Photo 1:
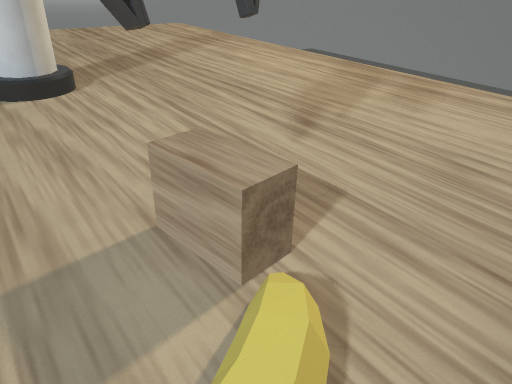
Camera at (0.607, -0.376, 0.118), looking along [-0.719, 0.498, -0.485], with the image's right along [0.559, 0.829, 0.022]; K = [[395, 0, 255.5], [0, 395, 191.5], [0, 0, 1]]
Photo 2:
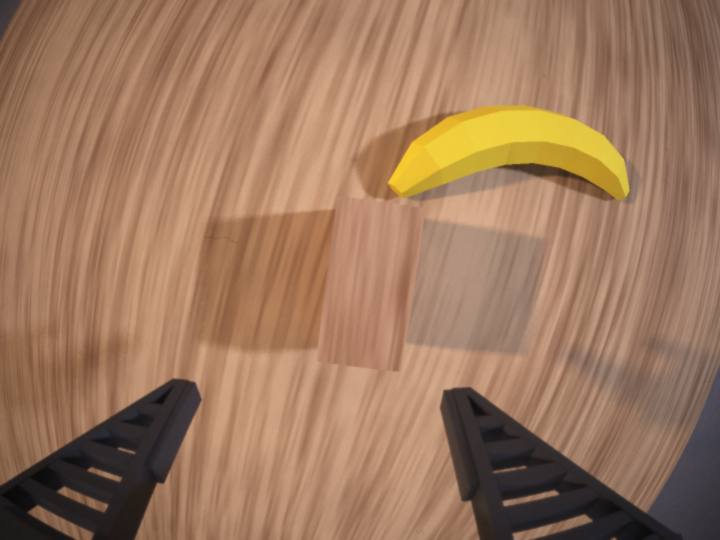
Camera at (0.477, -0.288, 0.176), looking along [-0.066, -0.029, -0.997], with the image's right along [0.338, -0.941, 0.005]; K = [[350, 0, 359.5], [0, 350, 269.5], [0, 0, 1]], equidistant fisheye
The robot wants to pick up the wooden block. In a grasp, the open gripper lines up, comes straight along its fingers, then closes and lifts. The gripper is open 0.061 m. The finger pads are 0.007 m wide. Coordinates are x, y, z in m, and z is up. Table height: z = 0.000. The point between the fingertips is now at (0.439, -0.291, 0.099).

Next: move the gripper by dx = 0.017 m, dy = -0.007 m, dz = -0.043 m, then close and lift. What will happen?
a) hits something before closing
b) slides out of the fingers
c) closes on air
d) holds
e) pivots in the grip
c

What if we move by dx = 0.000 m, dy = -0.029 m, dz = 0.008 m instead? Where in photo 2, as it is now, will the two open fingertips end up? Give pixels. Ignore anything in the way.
(301, 449) and (548, 435)

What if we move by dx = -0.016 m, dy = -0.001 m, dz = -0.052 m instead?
(246, 374) and (397, 378)
